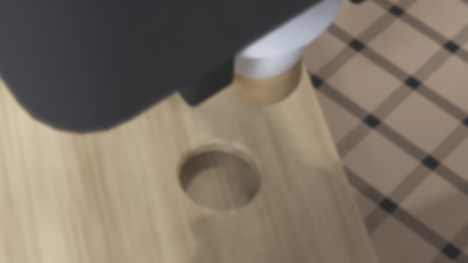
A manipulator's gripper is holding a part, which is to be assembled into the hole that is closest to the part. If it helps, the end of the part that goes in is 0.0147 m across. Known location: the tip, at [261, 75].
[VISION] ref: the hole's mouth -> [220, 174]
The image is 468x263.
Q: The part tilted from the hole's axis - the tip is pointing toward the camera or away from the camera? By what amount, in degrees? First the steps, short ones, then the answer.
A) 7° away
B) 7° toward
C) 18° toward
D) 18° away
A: Tip at [261, 75]
10 mm back along its center line: [260, 41]
If it were straight, that would be at [271, 37]
The difference has a component of 5.5 px toward the camera
At about 4.18 px/mm, that's 5.5 / 4.18 = 1.3 mm
Its top leans asin(1.3 / 10) = 7° that way, so its tip points away from the camera
Answer: A
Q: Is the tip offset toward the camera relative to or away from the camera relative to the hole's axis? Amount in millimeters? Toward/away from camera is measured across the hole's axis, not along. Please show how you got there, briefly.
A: Tip at [261, 75], hole at [220, 174]
Gap along the axis ≈ 25.0 mm
Pushed straight in, it lands at [240, 156]
Its miss has a component of 21.9 px away from the camera
Scale that way ≈ 3.9 px/mm
Offset = 21.9 / 3.9 = 5.6 mm
Answer: away, 5.6 mm
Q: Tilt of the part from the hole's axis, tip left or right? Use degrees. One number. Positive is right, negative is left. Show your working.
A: Tip at [261, 75]
10 mm back along its center line: [260, 41]
If it were straight, that would be at [271, 37]
The difference has a component of 9.8 px left
At about 5.72 px/mm, that's 9.8 / 5.72 = 1.7 mm
Its top leans asin(1.7 / 10) = 10° that way, so its tip points right
Answer: 10
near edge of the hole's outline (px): [212, 206]
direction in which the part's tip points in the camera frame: [0.15, 0.43, 0.89]
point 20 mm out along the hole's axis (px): [235, 111]
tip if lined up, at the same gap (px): [240, 94]
